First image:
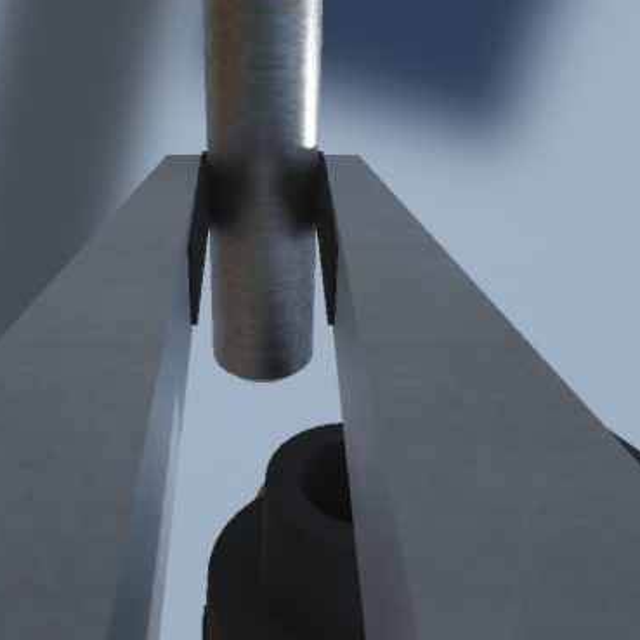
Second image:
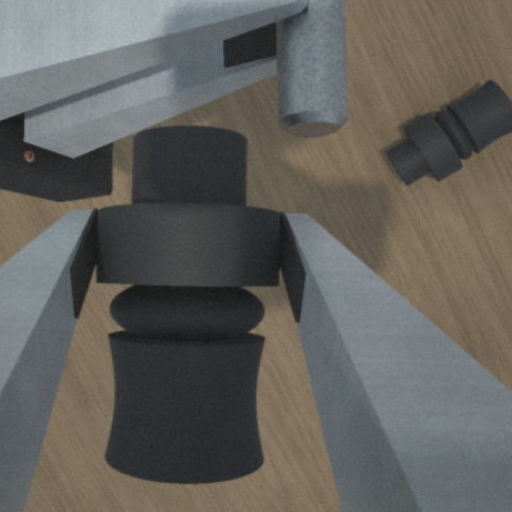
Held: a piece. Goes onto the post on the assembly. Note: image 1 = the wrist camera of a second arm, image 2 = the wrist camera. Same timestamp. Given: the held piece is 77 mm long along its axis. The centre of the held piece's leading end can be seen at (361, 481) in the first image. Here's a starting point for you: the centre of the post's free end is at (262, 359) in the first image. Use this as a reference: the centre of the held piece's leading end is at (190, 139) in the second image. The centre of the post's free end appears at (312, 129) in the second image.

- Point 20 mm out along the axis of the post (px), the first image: (263, 451)
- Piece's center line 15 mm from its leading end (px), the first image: (353, 560)
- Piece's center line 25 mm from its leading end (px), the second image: (188, 240)
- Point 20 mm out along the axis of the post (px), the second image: (314, 209)
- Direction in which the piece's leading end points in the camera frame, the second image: [0.02, -1.00, 0.05]
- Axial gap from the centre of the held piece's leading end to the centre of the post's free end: 2.4 mm
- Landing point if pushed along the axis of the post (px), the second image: (190, 130)
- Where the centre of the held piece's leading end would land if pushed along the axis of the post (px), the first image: (362, 468)

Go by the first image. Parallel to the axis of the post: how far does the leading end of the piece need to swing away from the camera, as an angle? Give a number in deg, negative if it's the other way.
-3

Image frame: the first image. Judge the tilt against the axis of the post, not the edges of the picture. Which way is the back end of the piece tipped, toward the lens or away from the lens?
Toward the lens

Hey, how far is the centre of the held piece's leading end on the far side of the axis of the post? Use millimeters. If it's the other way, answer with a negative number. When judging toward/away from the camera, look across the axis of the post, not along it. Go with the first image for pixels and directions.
-25.7

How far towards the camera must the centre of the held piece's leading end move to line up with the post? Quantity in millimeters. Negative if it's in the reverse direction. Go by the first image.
-25.7

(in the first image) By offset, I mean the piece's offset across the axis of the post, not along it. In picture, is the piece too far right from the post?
Yes

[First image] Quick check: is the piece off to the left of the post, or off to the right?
It's off to the right.

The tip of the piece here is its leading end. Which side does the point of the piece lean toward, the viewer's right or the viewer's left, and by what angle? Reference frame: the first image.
The viewer's right, 2°

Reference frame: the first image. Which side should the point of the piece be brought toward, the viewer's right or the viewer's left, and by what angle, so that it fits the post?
The viewer's left, 2°
